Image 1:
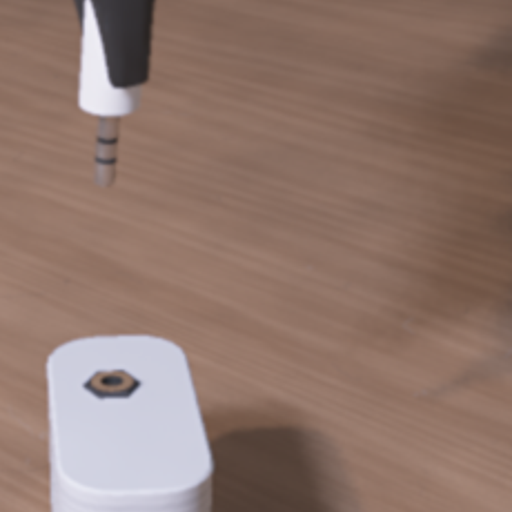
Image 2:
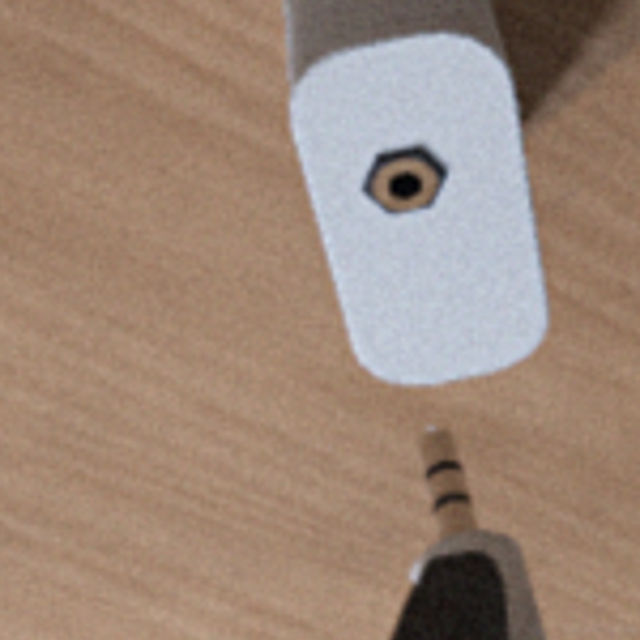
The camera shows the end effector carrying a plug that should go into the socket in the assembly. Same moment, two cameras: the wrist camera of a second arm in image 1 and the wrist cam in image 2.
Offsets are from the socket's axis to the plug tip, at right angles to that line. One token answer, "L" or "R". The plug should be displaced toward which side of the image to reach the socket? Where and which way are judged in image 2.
R
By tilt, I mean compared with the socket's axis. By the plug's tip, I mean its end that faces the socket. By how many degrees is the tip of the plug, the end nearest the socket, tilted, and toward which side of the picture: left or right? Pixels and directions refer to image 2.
4° to the left
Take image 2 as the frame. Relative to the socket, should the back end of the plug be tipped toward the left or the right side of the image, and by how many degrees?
Toward the left side, 4 degrees
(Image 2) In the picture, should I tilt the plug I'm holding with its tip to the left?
No
